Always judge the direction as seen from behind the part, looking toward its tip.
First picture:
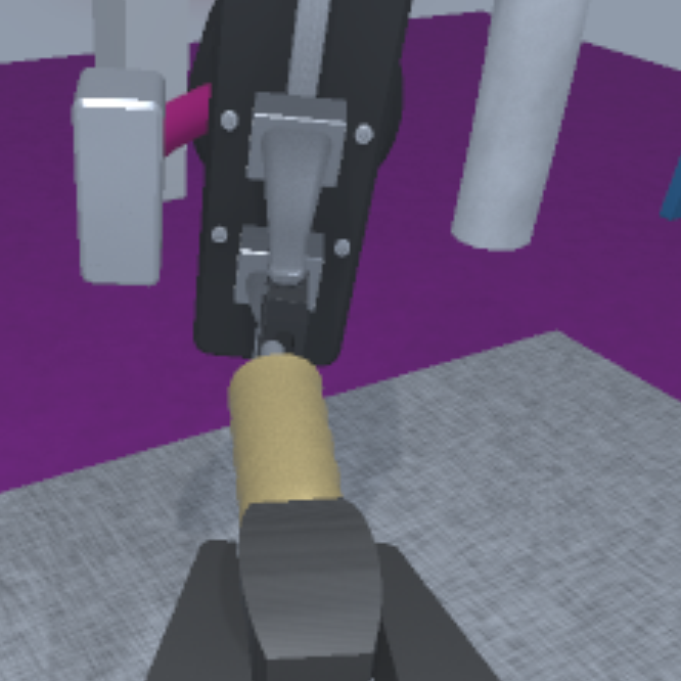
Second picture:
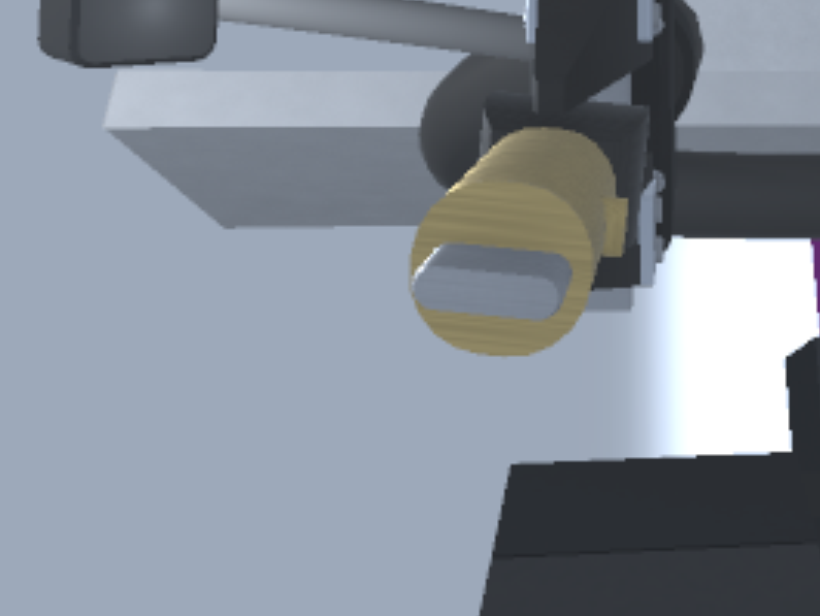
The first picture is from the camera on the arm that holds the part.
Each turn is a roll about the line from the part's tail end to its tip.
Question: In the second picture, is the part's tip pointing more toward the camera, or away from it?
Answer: Toward
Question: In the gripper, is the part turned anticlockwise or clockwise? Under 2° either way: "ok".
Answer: Anticlockwise
